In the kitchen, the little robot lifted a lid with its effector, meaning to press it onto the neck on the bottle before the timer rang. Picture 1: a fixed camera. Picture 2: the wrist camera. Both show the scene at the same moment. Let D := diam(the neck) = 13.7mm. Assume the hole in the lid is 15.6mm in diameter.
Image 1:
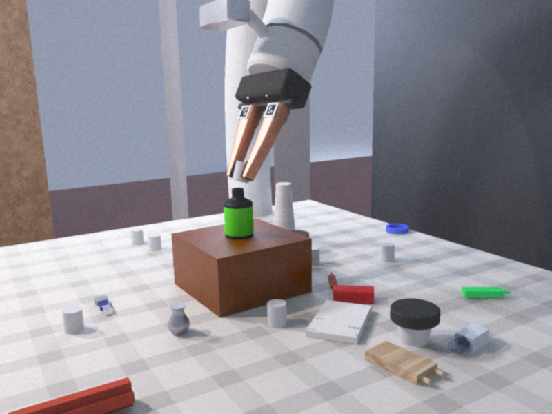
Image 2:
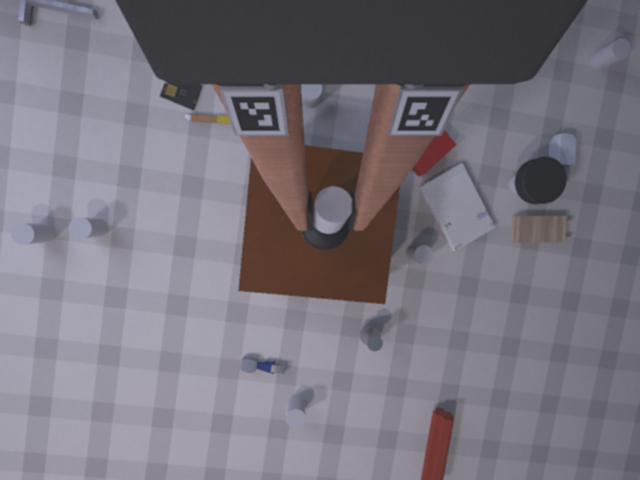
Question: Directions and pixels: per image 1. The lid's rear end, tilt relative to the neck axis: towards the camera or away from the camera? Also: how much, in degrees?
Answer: 8° away

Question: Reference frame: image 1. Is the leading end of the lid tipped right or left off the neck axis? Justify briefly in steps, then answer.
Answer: Leading end at (240, 181)
20 mm back along its center line: (244, 163)
If it were straight, that would be at (239, 163)
The difference has a component of 4.7 px right
At about 0.91 px/mm, that's 4.7 / 0.91 = 5.2 mm
Its rear end leans asin(5.2 / 20) = 15° that way, so its leading end points left
So: Left

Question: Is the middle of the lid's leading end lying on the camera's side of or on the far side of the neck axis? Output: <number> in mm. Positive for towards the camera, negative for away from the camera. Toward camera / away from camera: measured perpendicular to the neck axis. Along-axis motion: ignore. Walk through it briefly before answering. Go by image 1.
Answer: Leading end at (240, 181), neck at (237, 188)
Gap along the axis ≈ 7.2 mm
Pushed straight on, it lands at (240, 187)
Its miss has a component of 0.5 px away from the camera
Scale that way ≈ 0.17 px/mm
Offset = 0.5 / 0.17 = 2.9 mm
So: -2.9
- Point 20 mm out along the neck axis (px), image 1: (237, 170)
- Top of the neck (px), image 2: (328, 225)
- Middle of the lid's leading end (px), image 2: (328, 217)
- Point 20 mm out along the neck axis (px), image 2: (331, 226)
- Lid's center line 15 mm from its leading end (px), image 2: (332, 208)
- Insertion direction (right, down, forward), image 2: [-0.07, -0.07, 1.00]
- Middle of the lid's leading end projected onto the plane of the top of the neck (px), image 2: (327, 217)

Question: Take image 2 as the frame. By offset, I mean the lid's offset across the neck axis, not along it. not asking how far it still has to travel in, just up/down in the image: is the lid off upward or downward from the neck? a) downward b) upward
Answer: b

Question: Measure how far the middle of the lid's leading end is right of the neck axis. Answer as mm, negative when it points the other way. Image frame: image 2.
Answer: -0.6
